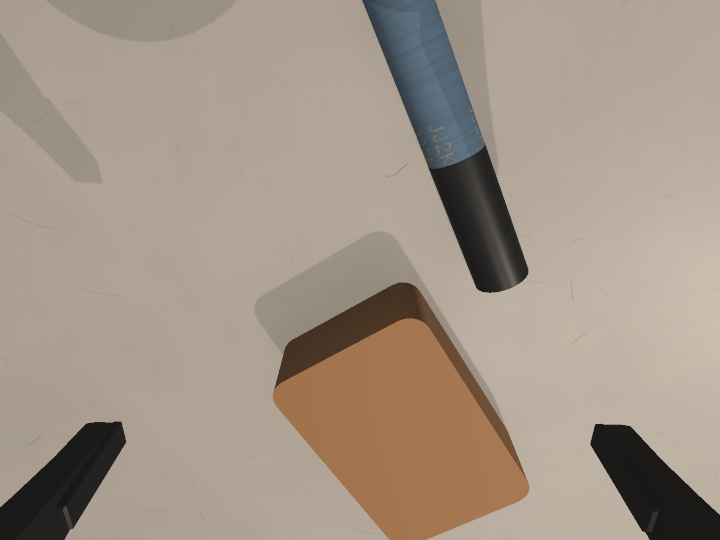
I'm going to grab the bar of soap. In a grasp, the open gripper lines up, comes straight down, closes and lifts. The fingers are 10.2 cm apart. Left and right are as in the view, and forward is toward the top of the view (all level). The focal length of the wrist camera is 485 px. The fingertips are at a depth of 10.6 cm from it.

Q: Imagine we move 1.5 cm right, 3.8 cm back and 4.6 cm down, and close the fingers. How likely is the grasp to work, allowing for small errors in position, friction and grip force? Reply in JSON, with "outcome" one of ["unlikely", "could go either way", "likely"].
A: {"outcome": "likely"}
